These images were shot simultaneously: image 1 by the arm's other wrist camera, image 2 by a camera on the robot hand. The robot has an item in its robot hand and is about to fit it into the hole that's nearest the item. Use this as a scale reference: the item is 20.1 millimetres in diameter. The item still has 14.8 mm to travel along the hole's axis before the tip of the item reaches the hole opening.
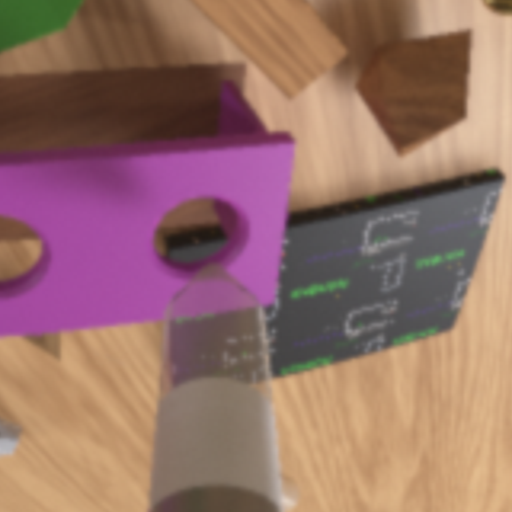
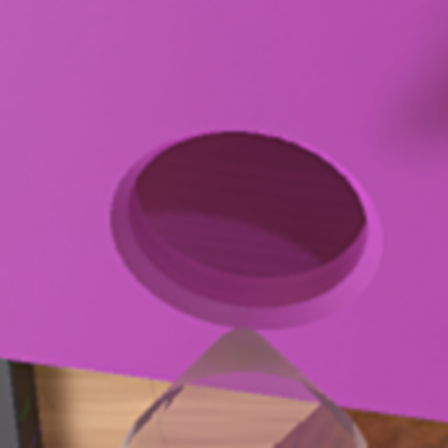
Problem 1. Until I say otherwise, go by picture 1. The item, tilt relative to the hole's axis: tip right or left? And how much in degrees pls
13 degrees right
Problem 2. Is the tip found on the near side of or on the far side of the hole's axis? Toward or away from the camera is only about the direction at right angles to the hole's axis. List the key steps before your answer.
Picture 1: tip at (214,272), hole at (199,238)
Picture 2: tip at (241,353), hole at (245,233)
Let g be the gap along the axis, d the offset away from picture 1's camera, and s the offset to the right in picture 1
s ≈ -0.2 mm
In picture 1 it looks 8.3 mm out along the axis: 0.64 g + 0.77 d = 8.3
In picture 2 it looks 1.4 mm across the axis (right is positive): -0.91 d + 0.42 s = 1.4
Solving: g = 14.9 mm, d = -1.6 mm
Final answer: Near side
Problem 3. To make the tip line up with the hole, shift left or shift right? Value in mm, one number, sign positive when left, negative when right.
-0.2
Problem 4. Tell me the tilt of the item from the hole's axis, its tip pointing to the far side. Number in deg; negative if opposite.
12
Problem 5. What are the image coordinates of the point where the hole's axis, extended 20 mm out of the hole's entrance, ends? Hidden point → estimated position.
(223,291)
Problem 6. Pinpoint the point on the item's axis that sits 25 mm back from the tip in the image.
(214,341)
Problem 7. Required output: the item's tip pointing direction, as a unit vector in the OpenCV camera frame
[-0.01, -0.30, 0.96]
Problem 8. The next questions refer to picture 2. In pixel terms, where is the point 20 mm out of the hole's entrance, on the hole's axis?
(216,405)
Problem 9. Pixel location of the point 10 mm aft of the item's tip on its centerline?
(242,423)
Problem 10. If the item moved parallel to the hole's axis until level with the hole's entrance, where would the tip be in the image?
(261,230)
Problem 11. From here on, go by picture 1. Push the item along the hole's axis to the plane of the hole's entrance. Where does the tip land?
(196,234)
